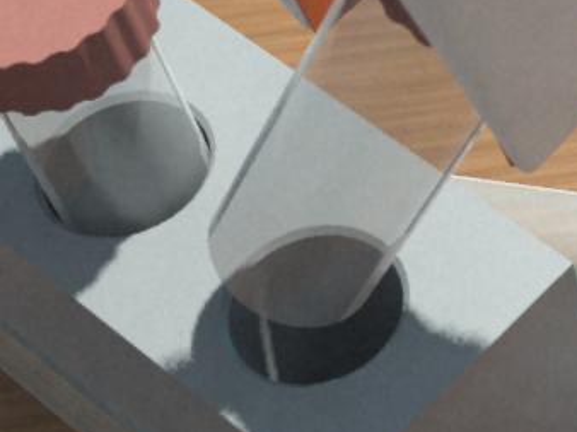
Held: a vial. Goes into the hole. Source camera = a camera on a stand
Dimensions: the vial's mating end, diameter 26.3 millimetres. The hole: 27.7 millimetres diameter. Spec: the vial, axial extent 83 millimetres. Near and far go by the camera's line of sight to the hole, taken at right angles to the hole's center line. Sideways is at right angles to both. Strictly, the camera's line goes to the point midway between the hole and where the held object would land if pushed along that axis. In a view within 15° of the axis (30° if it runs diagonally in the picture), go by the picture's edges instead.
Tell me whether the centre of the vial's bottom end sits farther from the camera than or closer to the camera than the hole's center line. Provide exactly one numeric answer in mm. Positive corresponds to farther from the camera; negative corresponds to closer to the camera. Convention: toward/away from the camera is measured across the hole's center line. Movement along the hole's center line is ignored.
3
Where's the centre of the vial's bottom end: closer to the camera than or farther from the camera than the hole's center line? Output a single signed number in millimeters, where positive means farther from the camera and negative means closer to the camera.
3
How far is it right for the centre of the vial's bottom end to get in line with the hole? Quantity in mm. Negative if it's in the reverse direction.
0
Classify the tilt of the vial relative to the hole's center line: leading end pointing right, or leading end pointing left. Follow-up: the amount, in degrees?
30° left
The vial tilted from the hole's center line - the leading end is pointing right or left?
Left
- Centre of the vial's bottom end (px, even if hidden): [290, 256]
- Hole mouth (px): [314, 304]
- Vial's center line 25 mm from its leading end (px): [347, 166]
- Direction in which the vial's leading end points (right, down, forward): [-0.49, 0.54, 0.68]
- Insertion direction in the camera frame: [0.05, 0.56, 0.83]
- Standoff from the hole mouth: 10 mm
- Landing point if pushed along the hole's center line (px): [306, 292]
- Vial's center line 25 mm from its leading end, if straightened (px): [247, 161]
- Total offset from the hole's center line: 3 mm
